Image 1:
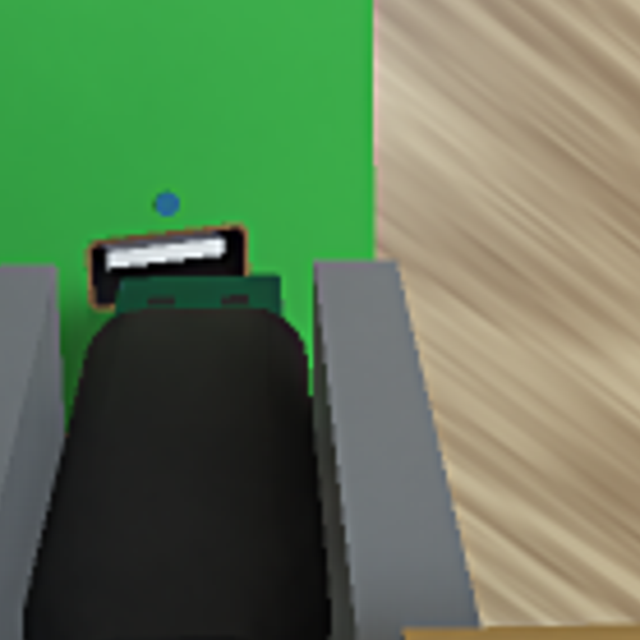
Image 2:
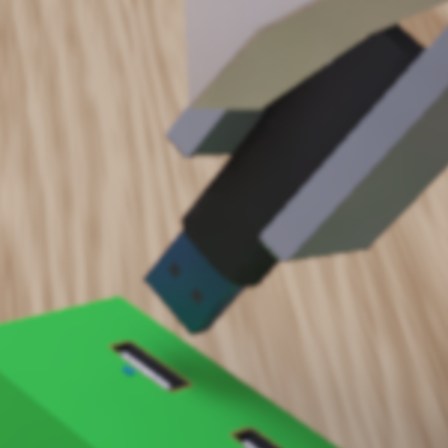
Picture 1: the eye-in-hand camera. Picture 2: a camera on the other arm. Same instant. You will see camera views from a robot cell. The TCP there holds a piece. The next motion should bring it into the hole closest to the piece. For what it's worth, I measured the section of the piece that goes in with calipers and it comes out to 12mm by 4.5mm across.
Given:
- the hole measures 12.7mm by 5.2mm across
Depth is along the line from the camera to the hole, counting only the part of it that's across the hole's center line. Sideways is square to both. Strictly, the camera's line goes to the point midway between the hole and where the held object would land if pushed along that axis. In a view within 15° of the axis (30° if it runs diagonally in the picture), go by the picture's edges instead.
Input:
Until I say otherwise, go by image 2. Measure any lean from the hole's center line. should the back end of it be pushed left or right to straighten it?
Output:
left
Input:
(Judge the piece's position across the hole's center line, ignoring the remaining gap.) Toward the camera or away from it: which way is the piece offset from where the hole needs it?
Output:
Toward
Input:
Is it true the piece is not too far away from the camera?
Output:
Yes
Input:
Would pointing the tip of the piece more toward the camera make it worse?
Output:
No
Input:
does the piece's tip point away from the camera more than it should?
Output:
yes
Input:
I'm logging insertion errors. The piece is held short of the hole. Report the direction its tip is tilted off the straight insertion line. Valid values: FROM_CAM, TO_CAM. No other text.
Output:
FROM_CAM
